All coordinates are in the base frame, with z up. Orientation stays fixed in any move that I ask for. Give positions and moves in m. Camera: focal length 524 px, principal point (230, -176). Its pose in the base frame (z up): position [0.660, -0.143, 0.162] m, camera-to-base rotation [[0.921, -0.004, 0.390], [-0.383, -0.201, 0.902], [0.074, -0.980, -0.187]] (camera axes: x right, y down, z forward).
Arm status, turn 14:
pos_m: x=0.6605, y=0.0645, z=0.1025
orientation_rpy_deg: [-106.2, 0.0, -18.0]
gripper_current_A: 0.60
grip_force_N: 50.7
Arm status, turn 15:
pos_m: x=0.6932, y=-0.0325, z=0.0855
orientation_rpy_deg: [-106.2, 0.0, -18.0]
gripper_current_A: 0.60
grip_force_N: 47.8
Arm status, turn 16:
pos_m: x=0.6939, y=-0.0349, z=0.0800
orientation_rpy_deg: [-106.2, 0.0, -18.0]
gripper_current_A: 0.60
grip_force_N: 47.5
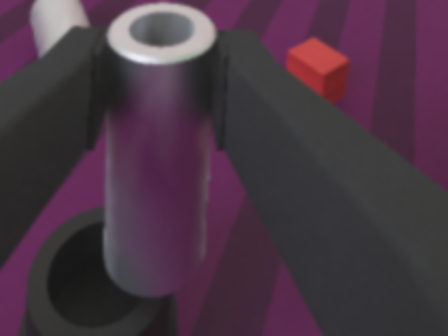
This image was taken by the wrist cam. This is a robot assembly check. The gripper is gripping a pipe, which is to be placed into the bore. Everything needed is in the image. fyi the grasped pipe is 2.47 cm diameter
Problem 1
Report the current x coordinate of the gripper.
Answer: 0.6939 m
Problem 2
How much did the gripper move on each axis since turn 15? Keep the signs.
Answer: x=0.0007, y=-0.0024, z=-0.0055
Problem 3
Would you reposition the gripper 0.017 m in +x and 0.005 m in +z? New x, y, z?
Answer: x=0.7109, y=-0.0349, z=0.0850
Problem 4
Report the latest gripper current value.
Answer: 0.60 A
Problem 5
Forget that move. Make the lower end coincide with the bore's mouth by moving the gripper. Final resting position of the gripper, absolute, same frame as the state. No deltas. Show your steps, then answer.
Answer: Now at x=0.6939, y=-0.0349, z=0.0800
Move by x=-0.0129, y=0.0003, z=-0.0024
x: 0.6939 - 0.0129 = 0.6810
y: -0.0349 + 0.0003 = -0.0346
z: 0.0800 - 0.0024 = 0.0776
Answer: x=0.6810, y=-0.0346, z=0.0776
